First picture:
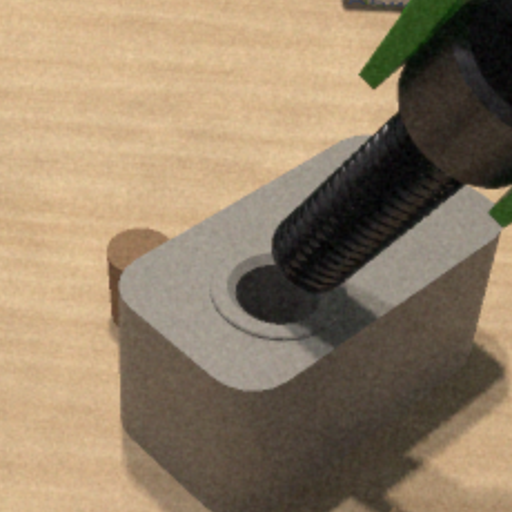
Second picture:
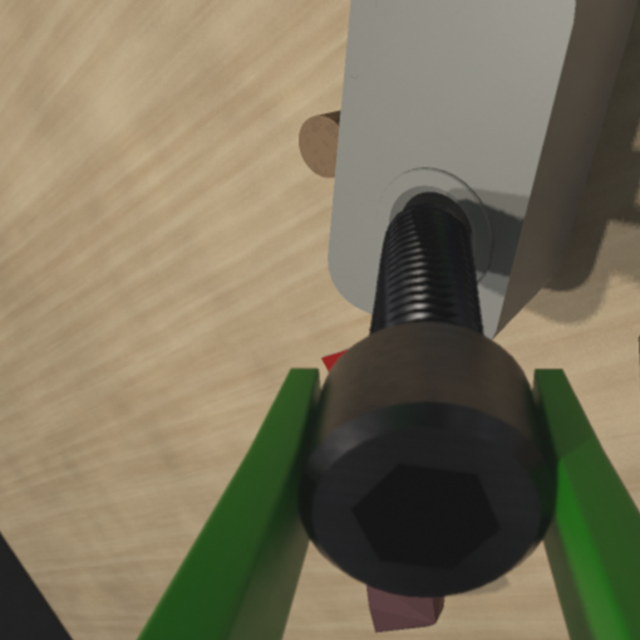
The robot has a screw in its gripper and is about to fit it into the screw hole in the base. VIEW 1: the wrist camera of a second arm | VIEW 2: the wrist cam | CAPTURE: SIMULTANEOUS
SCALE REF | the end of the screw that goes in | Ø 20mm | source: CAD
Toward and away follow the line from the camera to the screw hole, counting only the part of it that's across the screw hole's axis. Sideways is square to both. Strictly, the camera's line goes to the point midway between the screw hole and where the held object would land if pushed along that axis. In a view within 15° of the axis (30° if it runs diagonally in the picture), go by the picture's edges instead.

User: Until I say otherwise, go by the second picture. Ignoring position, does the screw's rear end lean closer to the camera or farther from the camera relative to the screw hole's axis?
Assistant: closer

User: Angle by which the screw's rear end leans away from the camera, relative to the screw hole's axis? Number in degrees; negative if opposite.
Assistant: -23.1

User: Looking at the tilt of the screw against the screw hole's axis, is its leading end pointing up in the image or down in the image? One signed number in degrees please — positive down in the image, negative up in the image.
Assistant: -18.7

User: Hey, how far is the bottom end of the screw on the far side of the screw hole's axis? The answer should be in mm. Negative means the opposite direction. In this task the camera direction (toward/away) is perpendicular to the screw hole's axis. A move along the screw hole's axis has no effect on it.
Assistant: -5.7

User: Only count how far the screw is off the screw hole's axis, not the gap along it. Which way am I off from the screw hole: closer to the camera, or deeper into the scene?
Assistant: Closer to the camera.
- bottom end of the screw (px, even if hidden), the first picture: (307, 256)
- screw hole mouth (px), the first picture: (278, 287)
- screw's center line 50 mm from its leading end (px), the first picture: (428, 150)
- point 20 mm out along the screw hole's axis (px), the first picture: (285, 224)
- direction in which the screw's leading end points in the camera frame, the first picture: [-0.38, 0.42, 0.82]
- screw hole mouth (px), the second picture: (431, 234)
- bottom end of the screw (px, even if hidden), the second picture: (427, 243)
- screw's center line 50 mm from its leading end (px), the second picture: (426, 365)
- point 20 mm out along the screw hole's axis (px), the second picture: (386, 263)
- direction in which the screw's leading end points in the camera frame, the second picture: [0.00, -0.47, 0.88]
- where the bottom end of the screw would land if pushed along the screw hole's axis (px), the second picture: (450, 228)
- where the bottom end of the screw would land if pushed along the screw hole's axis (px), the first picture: (303, 291)
